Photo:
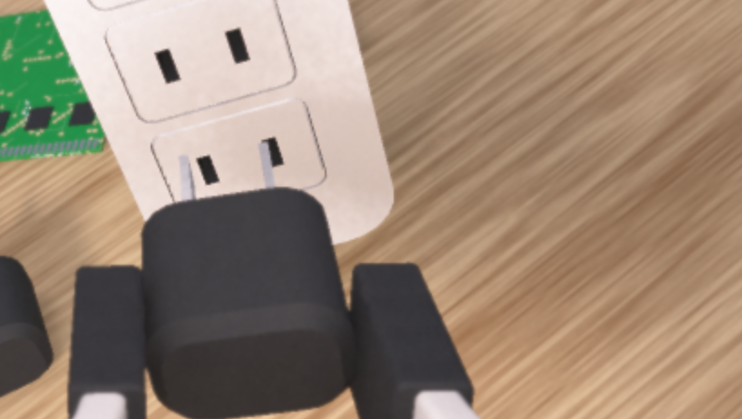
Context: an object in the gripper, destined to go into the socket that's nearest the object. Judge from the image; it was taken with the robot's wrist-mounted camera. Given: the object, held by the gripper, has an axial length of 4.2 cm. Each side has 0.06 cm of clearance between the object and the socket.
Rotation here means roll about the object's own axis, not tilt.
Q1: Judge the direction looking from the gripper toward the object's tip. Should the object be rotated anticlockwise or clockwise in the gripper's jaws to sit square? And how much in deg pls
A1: 11° clockwise

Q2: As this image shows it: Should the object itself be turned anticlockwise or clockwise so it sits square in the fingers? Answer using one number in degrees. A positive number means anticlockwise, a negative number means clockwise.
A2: -11

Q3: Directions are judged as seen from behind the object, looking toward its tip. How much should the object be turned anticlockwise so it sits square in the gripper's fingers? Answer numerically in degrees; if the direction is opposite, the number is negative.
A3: -11
